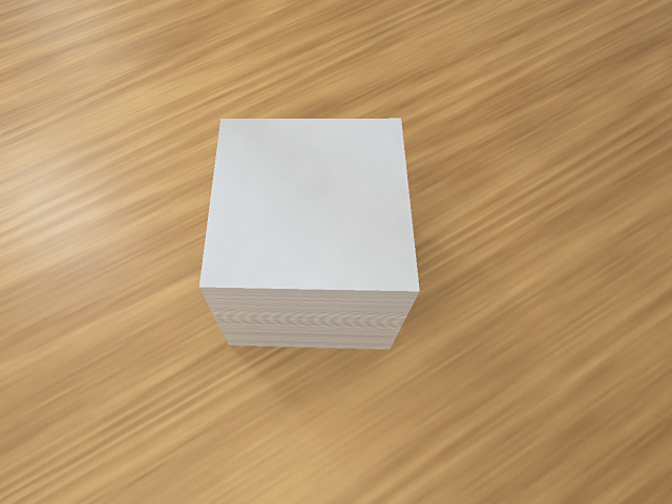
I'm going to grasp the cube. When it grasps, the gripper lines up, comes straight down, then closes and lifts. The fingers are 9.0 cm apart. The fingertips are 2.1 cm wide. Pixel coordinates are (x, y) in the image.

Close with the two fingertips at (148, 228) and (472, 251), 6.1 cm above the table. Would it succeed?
No.
